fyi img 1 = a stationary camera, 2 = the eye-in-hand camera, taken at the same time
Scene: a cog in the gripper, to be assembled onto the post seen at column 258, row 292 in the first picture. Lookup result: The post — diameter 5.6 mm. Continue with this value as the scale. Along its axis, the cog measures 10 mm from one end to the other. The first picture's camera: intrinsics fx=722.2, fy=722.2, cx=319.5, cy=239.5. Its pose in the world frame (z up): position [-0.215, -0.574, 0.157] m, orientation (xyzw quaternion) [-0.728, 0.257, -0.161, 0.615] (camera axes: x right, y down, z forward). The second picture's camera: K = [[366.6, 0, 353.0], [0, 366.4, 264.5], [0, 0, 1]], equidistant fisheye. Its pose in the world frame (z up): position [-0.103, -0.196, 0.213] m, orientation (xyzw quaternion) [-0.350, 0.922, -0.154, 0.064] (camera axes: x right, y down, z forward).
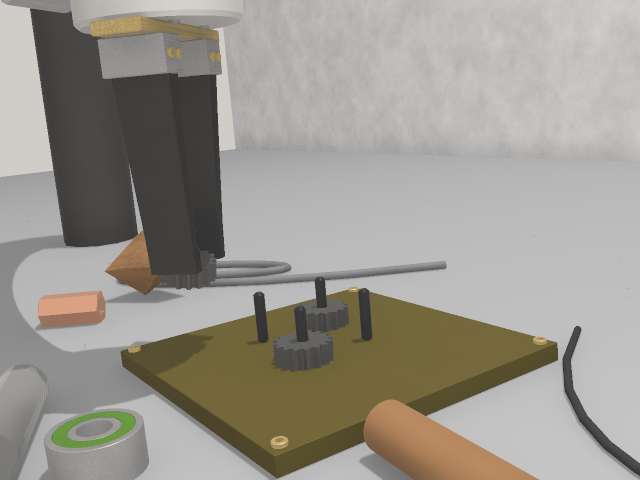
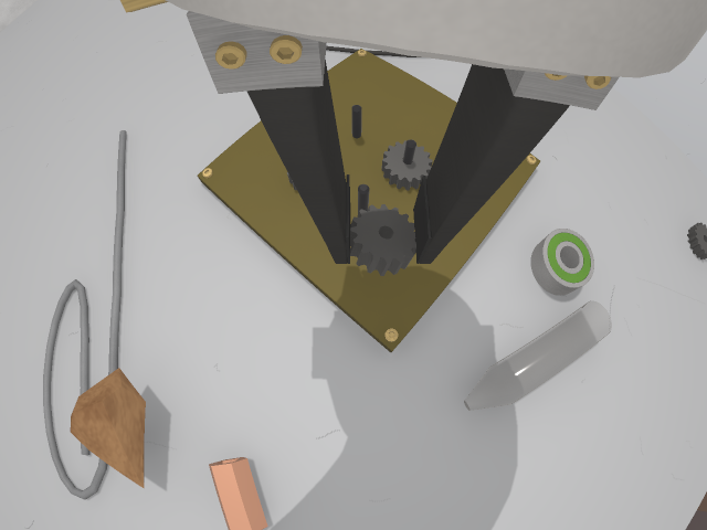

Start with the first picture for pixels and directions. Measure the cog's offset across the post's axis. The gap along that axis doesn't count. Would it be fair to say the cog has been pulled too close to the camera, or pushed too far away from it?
pushed
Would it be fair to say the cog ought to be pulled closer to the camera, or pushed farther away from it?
pulled
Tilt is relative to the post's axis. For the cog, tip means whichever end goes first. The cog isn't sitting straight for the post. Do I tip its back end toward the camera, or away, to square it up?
Away
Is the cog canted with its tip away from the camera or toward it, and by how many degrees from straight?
Tip away from the camera, 14°
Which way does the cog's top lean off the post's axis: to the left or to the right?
right
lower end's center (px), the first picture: [188, 276]
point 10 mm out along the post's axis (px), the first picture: [256, 273]
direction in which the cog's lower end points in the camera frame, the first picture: [-0.05, 0.91, 0.41]
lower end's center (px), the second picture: [380, 245]
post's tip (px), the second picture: [363, 187]
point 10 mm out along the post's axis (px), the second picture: [363, 176]
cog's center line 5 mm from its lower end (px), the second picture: [383, 239]
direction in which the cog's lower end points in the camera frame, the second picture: [-0.18, 0.49, 0.85]
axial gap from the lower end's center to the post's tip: 10 mm
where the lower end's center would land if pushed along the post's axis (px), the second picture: [378, 254]
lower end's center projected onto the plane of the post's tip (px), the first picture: [190, 297]
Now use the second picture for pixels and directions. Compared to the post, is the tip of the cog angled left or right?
Left.
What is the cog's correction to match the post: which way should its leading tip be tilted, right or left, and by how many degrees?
Right, 10 degrees
